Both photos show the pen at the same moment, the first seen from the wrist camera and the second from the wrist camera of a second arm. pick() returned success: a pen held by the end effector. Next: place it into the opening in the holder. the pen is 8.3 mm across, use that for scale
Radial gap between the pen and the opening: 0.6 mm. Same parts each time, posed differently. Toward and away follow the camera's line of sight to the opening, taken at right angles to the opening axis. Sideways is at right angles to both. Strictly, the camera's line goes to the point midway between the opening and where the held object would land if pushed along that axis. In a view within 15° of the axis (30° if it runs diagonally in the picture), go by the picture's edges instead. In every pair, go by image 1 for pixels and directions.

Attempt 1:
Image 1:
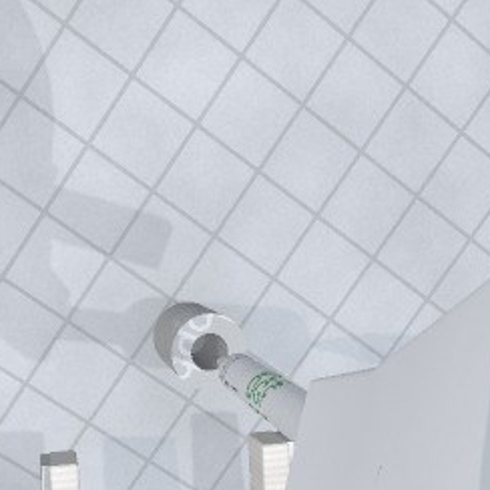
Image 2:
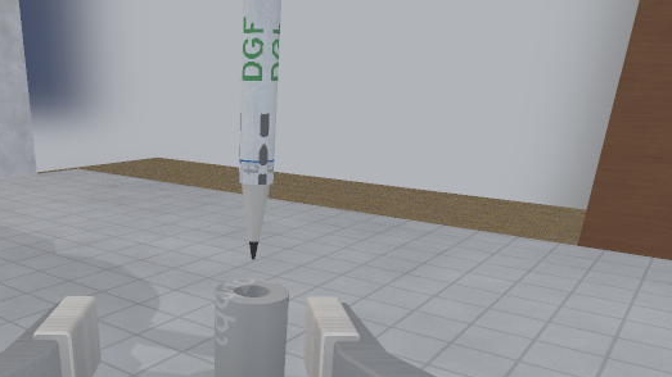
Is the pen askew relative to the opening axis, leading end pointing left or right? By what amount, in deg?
0 degrees
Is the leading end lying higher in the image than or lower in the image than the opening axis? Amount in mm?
0.0 mm

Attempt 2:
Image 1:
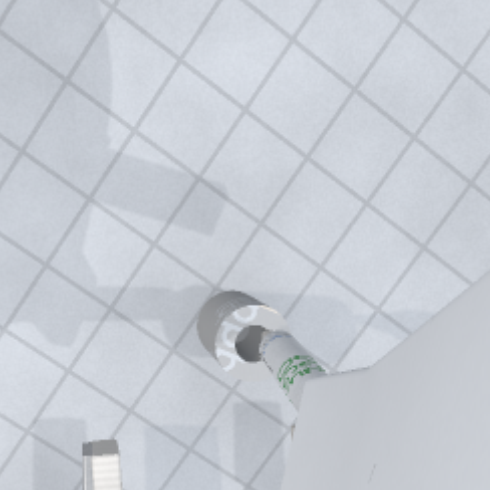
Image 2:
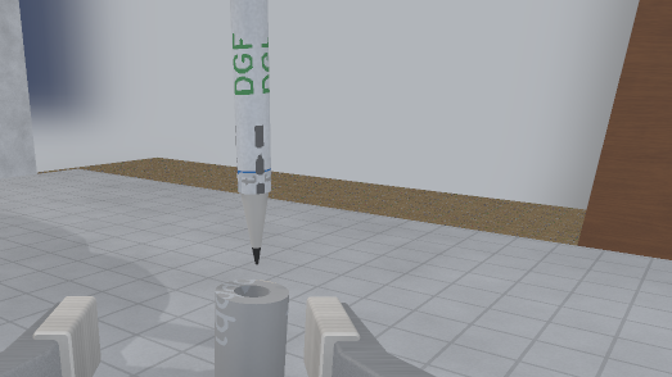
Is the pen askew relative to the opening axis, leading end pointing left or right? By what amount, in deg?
4 degrees right
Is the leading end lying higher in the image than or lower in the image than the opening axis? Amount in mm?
4.3 mm higher

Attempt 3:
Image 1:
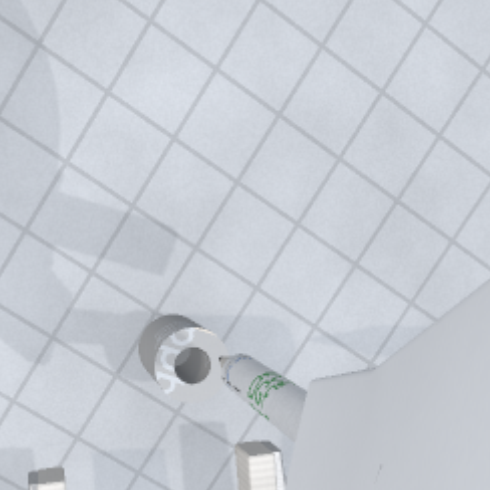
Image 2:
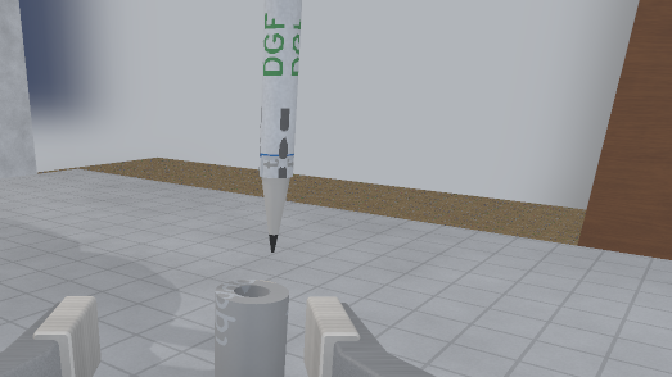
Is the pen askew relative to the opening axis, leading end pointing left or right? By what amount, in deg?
0 degrees
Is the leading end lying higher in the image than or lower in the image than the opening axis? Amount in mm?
3.3 mm higher

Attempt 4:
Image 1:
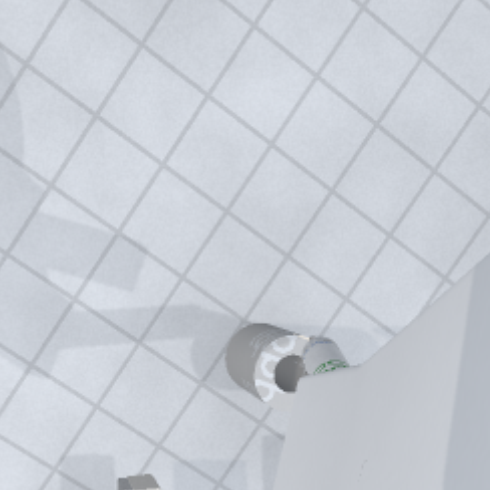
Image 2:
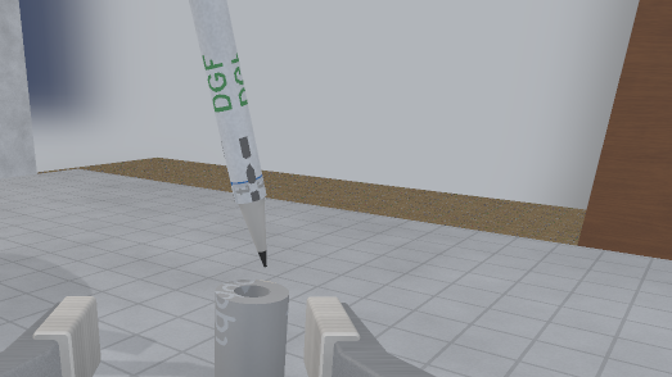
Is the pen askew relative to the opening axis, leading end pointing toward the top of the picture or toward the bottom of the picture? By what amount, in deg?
10 degrees up

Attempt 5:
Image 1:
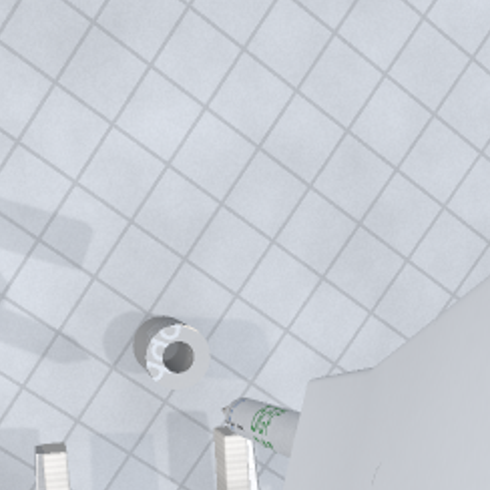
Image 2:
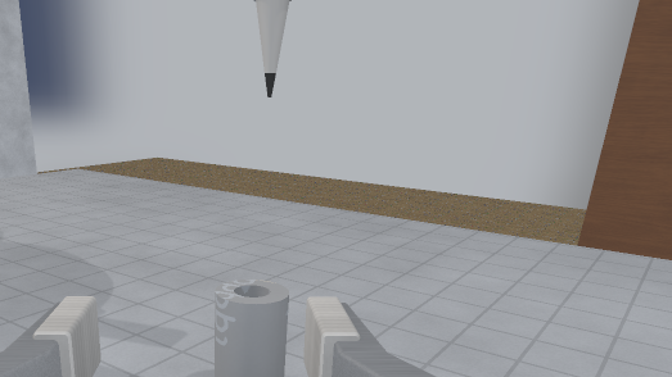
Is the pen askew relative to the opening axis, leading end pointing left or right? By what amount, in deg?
1 degree right
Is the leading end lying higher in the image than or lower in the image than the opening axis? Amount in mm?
6.3 mm lower
